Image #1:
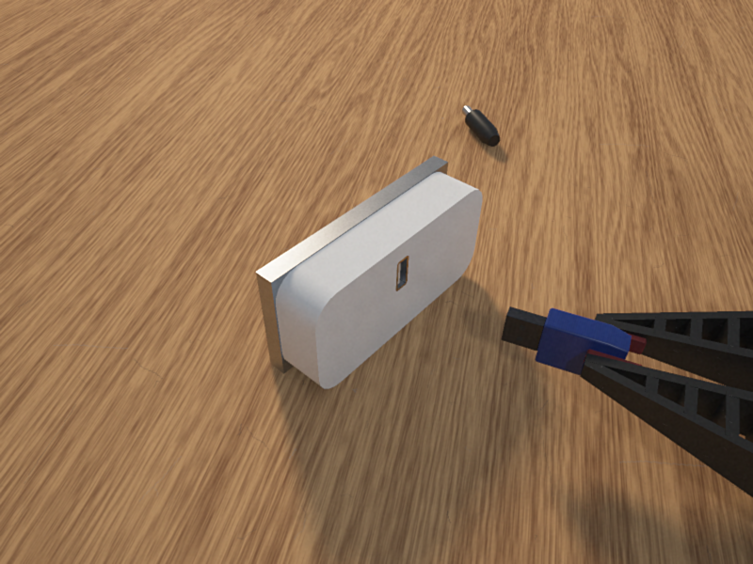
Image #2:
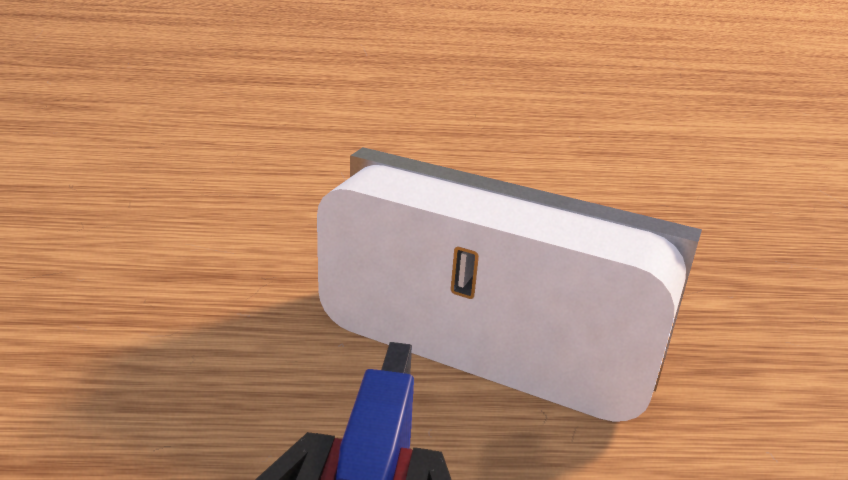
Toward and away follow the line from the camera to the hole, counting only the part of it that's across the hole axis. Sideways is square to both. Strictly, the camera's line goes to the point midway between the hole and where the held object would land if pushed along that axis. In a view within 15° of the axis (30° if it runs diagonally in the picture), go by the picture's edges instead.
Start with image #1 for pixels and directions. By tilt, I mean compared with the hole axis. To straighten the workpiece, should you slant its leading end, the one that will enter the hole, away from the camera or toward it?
away
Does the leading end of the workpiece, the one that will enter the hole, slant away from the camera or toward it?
toward
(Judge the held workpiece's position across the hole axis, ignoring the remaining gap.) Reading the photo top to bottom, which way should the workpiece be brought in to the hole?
Toward the bottom
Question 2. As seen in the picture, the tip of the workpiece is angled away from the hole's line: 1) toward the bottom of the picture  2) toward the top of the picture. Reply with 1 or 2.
1
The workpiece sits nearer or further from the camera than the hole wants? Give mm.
Further, 1 mm.
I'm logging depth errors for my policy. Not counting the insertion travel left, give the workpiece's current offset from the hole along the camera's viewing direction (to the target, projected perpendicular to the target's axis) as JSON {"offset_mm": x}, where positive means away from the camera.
{"offset_mm": 1}
